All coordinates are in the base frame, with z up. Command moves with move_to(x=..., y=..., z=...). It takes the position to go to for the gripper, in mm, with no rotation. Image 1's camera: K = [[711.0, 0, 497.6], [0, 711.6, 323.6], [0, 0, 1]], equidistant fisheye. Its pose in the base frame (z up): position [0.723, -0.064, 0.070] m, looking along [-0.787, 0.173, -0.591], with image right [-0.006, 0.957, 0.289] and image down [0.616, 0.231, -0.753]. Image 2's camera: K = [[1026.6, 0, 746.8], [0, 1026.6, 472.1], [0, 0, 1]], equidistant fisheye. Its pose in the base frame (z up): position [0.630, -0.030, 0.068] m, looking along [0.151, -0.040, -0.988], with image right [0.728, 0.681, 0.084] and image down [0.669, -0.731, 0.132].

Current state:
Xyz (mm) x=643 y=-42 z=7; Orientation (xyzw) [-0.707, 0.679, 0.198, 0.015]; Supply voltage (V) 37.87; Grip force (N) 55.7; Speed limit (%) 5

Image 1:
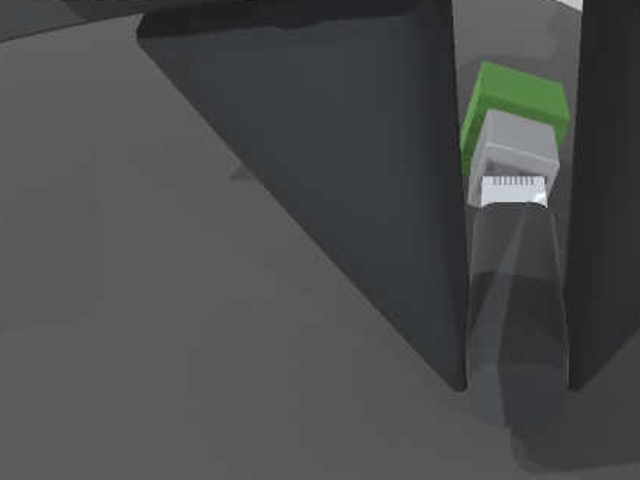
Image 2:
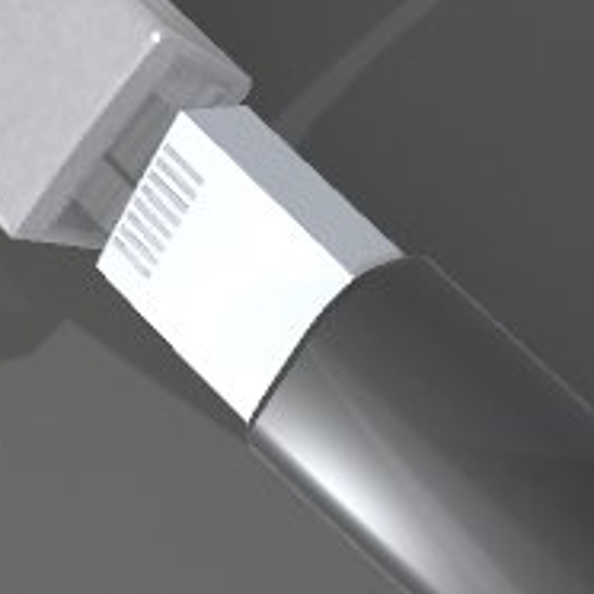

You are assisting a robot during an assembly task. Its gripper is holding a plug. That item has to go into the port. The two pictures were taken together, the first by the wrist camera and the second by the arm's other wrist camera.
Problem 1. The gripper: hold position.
move_to(x=643, y=-42, z=7)
